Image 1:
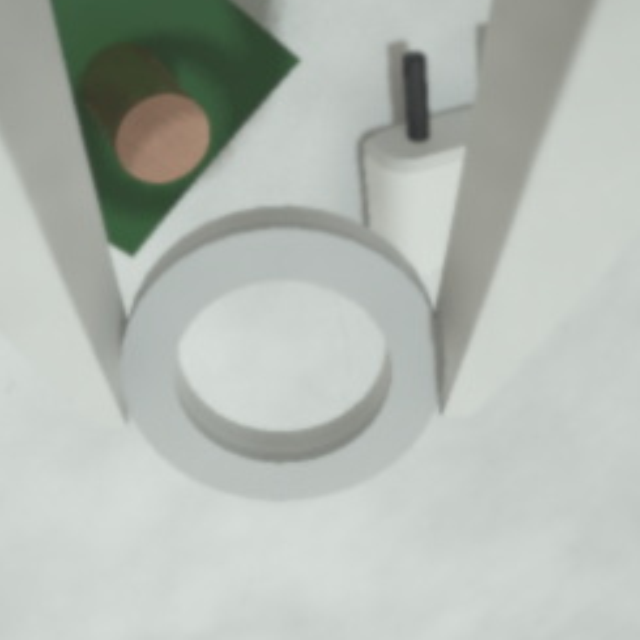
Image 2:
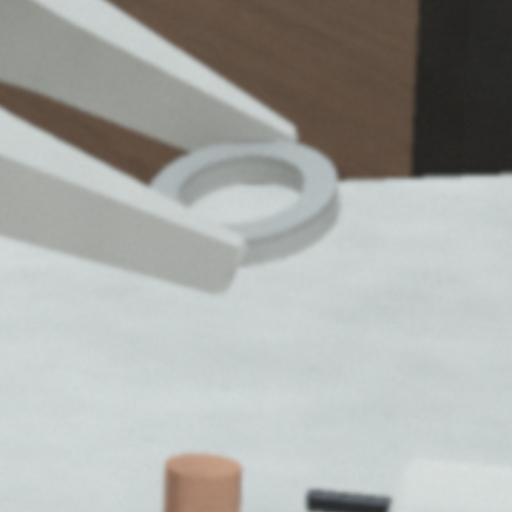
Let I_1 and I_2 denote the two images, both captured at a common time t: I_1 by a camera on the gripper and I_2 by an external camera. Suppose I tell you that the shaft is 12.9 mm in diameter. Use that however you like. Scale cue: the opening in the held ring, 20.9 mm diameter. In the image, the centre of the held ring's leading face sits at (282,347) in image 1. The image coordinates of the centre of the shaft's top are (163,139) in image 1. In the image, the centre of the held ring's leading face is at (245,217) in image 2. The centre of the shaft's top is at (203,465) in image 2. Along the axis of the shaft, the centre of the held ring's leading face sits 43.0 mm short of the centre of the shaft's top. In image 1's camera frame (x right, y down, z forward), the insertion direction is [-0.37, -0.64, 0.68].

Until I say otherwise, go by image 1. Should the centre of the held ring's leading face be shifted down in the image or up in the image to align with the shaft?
Up
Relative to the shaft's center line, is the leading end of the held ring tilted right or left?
Right
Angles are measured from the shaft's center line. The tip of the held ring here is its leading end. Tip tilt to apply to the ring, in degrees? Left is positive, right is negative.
+20°
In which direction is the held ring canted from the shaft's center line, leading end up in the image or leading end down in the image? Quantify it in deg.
5° down
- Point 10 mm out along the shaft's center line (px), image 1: (184,168)
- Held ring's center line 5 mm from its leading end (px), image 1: (282,375)
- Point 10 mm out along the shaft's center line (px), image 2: (205,407)
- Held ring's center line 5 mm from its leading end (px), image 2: (241,191)
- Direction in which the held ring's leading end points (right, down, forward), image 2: [0.20, 0.89, 0.41]
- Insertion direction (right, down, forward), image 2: [-0.02, 0.99, 0.14]
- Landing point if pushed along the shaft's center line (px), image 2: (235,469)
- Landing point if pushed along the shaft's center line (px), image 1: (167,175)
